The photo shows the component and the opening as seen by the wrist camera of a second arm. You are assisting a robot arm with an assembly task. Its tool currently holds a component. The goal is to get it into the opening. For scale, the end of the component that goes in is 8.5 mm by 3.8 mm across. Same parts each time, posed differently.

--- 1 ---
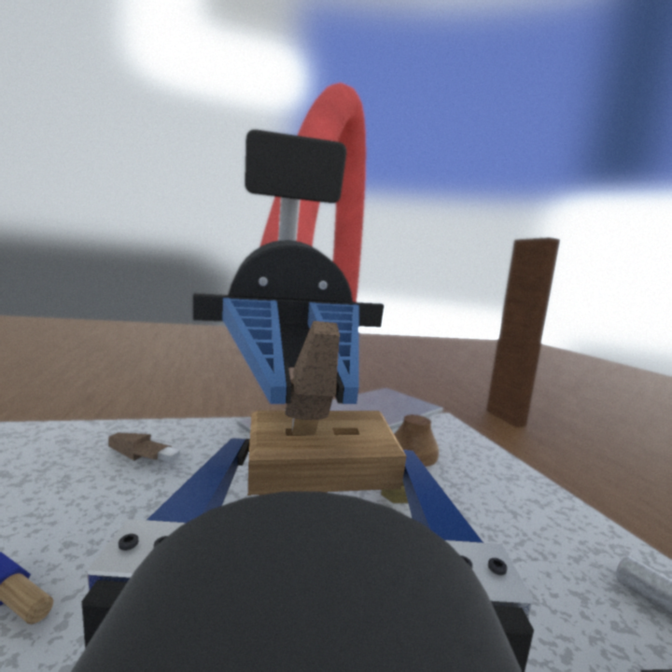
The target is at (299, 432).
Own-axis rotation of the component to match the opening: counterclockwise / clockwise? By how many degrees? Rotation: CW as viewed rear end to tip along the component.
0.0°
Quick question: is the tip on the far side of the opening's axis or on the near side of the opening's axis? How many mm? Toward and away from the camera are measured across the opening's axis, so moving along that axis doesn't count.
1.1 mm to the near side
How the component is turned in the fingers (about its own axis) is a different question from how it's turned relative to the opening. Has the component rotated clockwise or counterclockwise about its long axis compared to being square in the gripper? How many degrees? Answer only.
0.5° clockwise
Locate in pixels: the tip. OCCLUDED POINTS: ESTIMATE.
(303, 431)

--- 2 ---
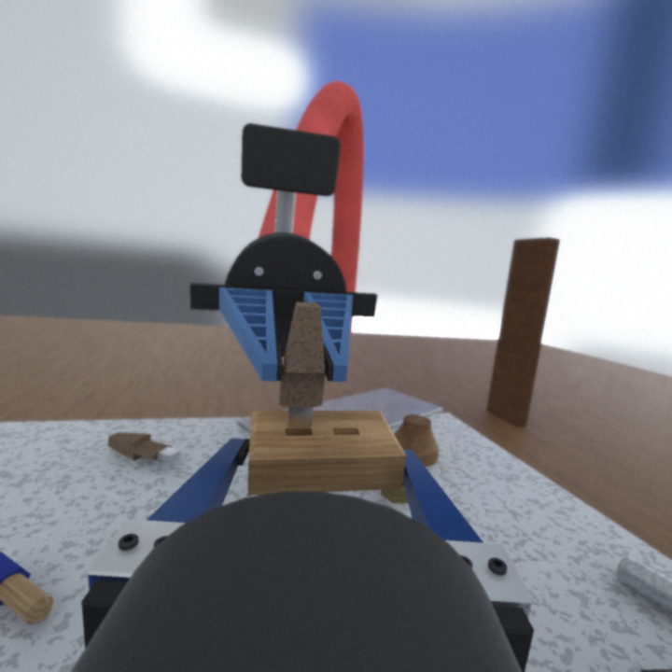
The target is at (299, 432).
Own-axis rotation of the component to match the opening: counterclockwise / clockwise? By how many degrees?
0.0°
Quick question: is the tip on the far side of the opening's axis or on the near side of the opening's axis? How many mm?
0.0 mm
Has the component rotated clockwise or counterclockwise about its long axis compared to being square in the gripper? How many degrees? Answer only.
0.0°
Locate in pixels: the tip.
(299, 426)

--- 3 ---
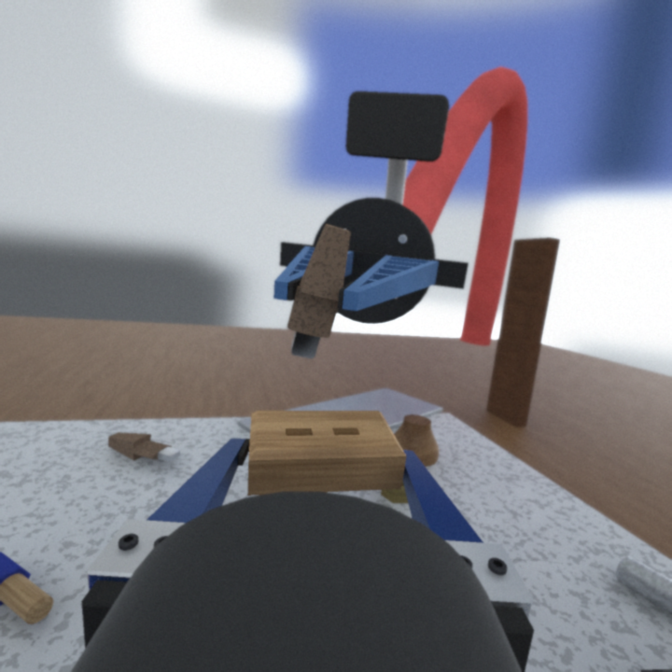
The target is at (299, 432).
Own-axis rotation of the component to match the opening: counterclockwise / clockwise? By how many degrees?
1.7° counterclockwise
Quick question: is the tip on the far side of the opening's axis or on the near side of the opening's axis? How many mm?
4.3 mm to the far side
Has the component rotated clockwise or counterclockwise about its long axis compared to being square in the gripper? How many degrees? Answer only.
22.2° counterclockwise
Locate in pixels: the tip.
(301, 355)

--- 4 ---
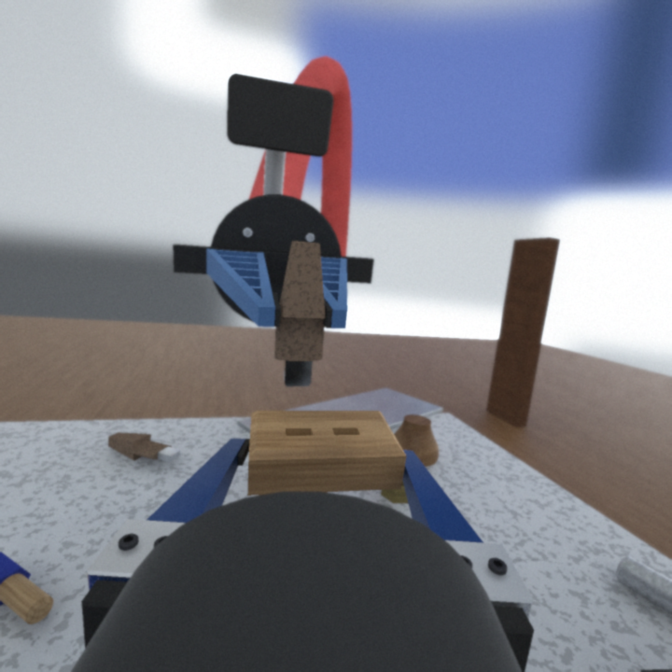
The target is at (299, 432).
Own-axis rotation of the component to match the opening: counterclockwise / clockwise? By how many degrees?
2.0° clockwise
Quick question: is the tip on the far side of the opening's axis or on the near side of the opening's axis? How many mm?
8.6 mm to the near side
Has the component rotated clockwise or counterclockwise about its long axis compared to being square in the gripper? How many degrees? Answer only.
0.1° clockwise
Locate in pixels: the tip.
(296, 384)

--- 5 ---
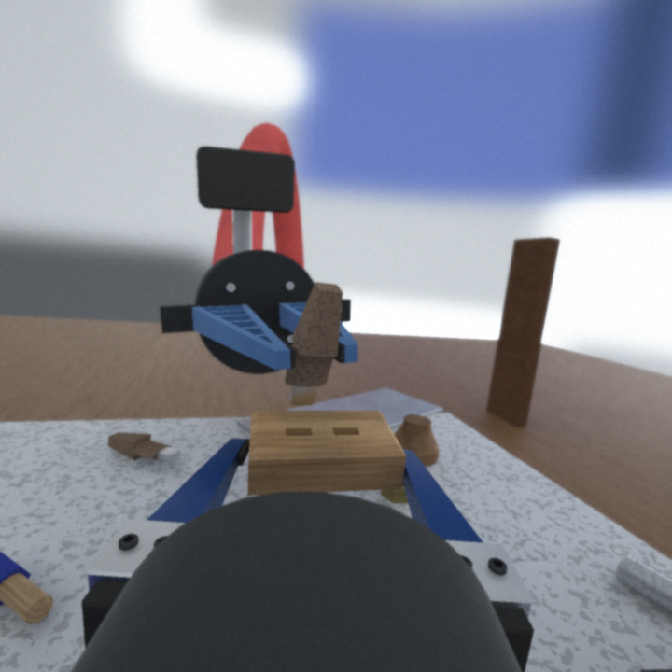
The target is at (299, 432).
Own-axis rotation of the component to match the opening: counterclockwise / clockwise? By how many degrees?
9.5° clockwise
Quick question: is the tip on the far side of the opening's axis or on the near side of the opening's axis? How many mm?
2.4 mm to the far side
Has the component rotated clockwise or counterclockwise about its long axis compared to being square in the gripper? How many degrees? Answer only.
1.3° clockwise
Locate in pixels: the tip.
(300, 402)

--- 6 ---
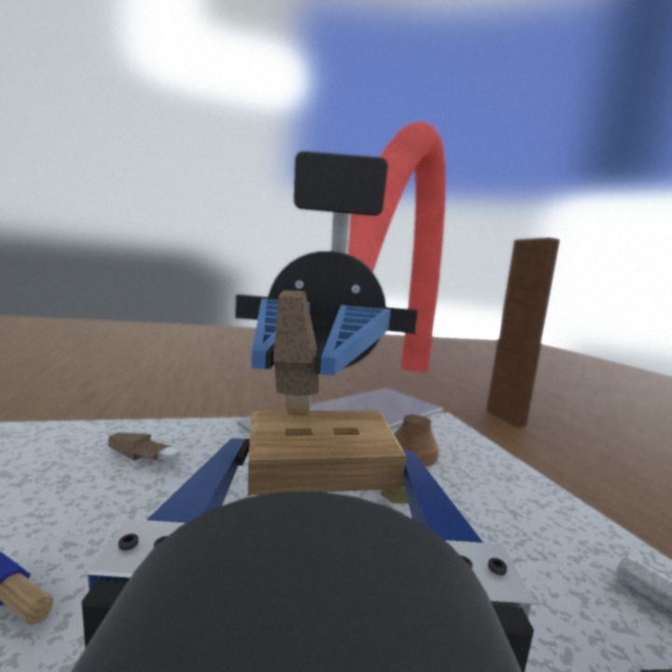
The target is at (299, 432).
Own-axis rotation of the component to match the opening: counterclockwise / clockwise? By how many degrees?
14.4° counterclockwise
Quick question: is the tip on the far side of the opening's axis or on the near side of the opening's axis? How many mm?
2.9 mm to the far side
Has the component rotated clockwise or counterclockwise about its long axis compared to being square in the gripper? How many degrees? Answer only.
0.1° counterclockwise
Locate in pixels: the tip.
(298, 412)

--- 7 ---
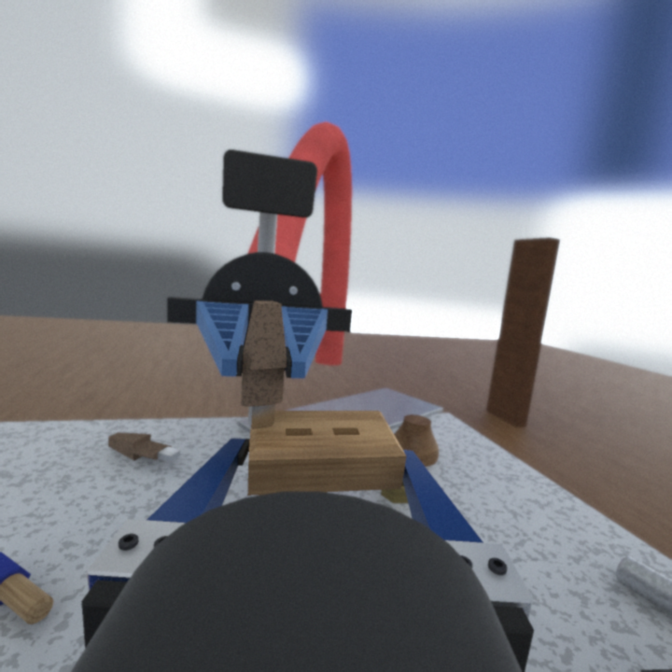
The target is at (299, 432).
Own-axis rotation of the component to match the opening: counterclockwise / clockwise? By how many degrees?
18.6° clockwise
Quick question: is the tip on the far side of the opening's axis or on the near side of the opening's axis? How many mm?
1.8 mm to the far side
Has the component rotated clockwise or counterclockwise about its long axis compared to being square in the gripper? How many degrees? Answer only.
18.6° counterclockwise
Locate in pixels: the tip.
(260, 426)

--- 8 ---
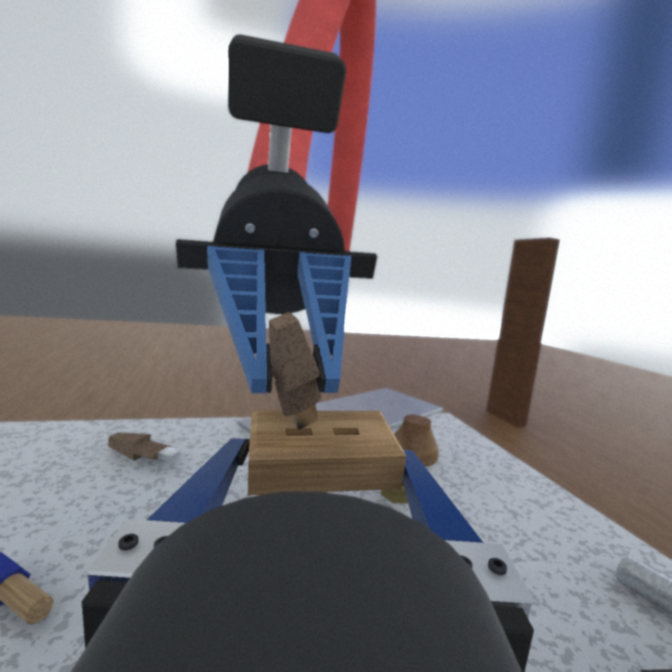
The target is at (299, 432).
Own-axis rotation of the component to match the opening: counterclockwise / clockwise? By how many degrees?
21.1° clockwise
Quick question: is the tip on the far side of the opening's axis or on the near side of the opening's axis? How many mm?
3.3 mm to the far side
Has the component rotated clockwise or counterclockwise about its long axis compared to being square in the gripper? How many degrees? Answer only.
21.9° counterclockwise
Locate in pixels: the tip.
(306, 422)
